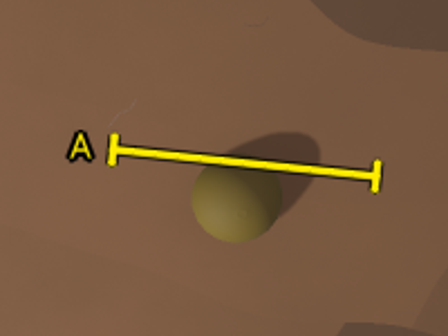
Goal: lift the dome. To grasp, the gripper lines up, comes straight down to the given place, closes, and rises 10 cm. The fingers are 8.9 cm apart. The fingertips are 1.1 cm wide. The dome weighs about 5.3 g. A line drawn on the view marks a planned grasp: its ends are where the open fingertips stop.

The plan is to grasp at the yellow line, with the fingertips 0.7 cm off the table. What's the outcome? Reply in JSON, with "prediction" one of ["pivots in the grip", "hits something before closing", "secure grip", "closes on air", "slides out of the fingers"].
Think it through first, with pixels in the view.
Open fingertips: (113, 149) and (376, 176)
Way in: clear.
The fingers overlap it by 0.6 cm from their tips.
They meet a corner or a slope.
That's too steep for friction to hold.
Answer: {"prediction": "slides out of the fingers"}
